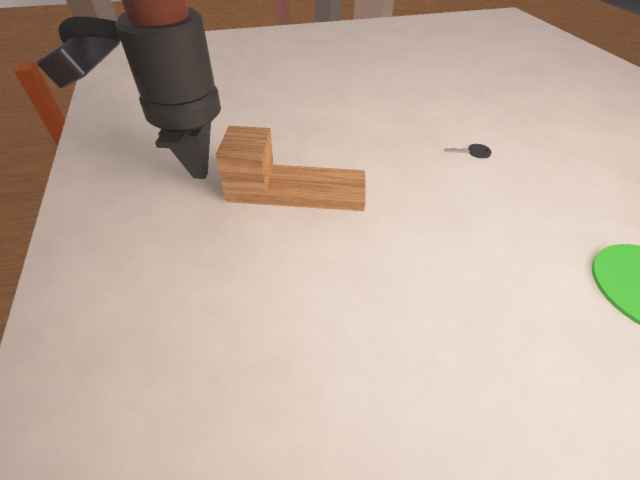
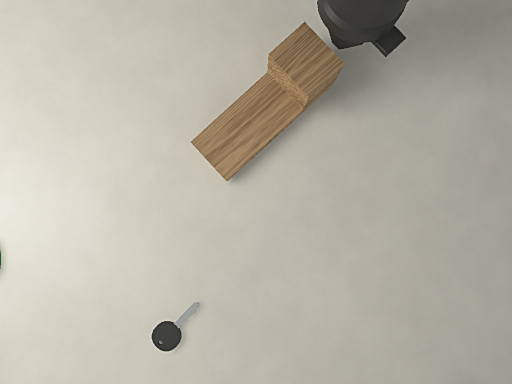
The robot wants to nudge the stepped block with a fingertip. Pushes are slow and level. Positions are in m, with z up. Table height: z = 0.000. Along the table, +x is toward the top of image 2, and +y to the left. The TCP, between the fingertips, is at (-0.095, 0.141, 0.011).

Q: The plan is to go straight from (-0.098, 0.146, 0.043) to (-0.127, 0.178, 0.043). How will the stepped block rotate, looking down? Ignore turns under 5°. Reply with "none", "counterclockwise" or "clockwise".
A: none
